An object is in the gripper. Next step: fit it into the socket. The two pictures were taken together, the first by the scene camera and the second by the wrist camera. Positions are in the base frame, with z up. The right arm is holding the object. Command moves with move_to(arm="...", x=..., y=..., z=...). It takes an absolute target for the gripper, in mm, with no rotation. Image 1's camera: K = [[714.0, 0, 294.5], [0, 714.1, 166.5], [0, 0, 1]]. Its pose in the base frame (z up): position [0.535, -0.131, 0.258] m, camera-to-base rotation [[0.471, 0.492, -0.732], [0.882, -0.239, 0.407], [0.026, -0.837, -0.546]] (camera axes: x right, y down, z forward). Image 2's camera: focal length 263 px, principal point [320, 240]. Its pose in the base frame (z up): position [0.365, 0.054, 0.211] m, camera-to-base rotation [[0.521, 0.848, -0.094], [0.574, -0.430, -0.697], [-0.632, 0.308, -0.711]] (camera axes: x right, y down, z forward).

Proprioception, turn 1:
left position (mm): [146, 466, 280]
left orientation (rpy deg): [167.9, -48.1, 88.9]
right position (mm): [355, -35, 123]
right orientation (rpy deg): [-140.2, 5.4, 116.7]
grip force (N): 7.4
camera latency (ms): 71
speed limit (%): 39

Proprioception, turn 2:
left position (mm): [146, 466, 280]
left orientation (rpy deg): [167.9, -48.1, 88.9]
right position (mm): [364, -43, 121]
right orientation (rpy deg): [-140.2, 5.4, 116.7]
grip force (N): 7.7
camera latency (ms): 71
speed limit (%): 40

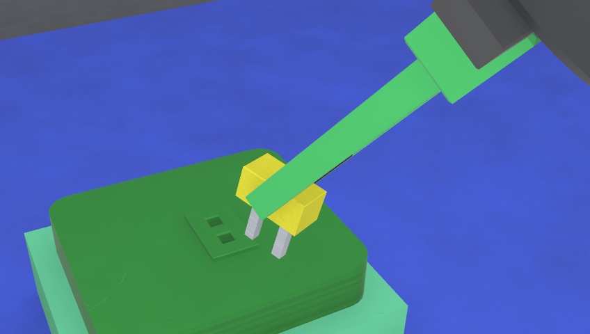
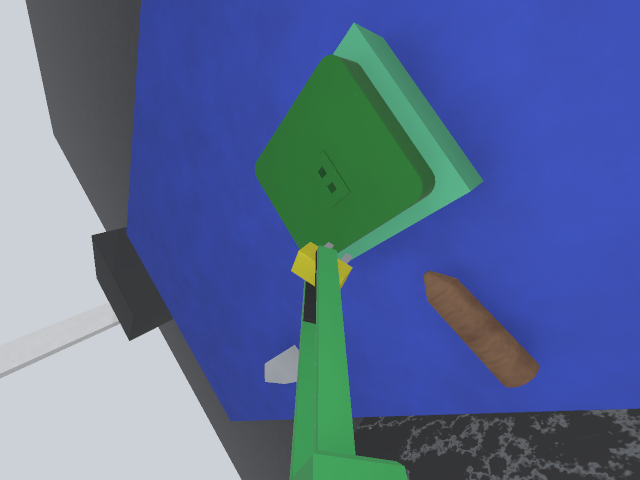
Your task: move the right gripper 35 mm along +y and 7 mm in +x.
move_to(arm="right", x=371, y=-8, z=121)

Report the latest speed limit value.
40%

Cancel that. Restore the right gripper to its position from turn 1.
move_to(arm="right", x=355, y=-35, z=123)

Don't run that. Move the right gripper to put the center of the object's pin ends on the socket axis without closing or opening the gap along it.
move_to(arm="right", x=321, y=-42, z=121)
